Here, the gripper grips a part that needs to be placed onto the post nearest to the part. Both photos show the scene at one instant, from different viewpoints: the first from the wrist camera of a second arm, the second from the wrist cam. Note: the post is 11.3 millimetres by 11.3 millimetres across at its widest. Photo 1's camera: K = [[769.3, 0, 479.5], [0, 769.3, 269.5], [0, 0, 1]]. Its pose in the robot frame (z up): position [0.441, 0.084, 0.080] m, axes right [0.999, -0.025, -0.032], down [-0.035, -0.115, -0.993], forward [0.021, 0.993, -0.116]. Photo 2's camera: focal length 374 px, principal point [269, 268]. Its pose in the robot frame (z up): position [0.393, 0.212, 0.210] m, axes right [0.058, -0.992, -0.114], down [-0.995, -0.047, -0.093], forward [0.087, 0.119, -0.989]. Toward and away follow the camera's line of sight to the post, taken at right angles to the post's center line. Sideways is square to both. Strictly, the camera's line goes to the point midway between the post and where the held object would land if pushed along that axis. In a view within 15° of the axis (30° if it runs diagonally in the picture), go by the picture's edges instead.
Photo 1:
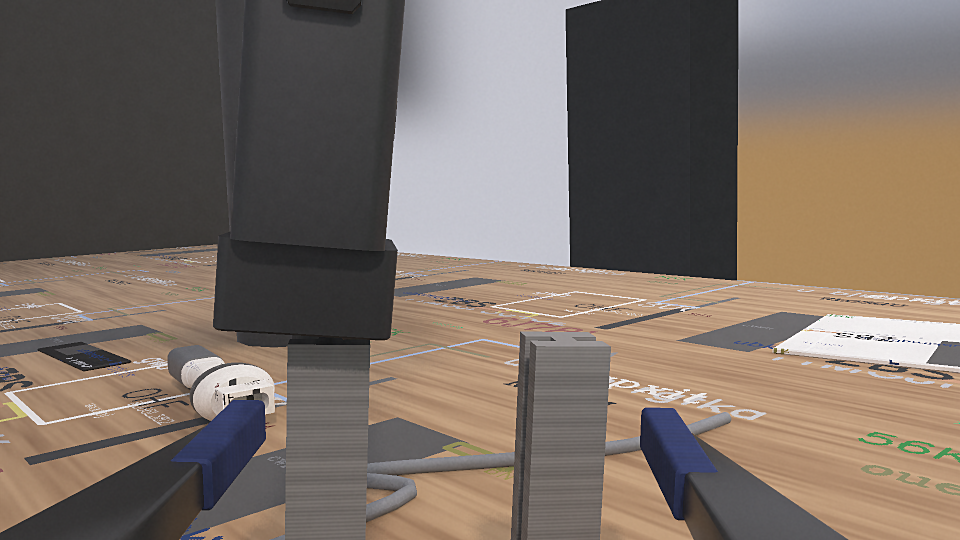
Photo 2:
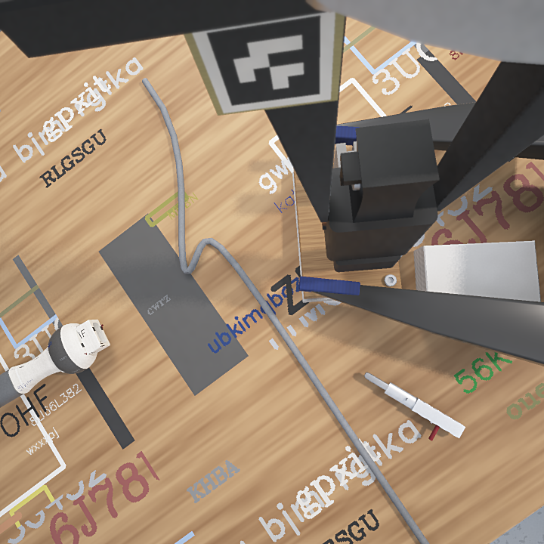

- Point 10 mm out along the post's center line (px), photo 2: [362, 228]
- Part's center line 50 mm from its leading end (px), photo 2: [382, 188]
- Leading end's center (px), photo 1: [308, 320]
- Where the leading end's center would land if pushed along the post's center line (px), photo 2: [360, 243]
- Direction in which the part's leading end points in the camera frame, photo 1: [-0.09, 0.99, 0.10]
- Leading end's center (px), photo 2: [360, 242]
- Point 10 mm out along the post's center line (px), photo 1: [331, 268]
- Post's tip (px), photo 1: [330, 336]
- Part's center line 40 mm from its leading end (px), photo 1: [328, 39]
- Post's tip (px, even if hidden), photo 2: [359, 235]
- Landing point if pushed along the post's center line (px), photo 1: [307, 336]

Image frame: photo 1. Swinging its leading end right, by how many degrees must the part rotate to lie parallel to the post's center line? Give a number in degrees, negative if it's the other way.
3

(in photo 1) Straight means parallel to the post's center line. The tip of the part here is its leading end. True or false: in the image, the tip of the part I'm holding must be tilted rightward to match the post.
True

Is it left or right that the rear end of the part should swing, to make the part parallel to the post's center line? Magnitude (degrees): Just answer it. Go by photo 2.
Right, 2°

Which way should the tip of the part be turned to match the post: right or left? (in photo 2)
Left

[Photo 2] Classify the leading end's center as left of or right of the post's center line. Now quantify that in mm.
Right, 2 mm
